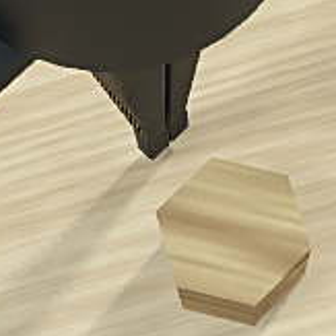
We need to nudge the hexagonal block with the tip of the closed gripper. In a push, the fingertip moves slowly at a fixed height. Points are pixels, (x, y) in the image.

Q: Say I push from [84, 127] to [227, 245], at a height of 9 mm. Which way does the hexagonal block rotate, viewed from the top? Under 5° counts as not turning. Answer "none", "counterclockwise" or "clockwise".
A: none
